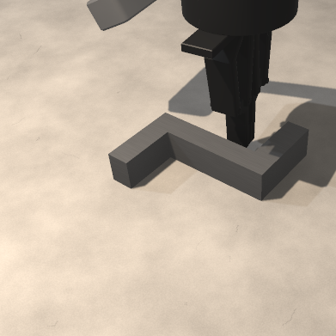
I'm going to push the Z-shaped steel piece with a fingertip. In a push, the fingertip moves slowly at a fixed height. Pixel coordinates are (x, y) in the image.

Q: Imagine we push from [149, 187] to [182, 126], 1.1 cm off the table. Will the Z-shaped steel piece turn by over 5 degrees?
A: Yes.
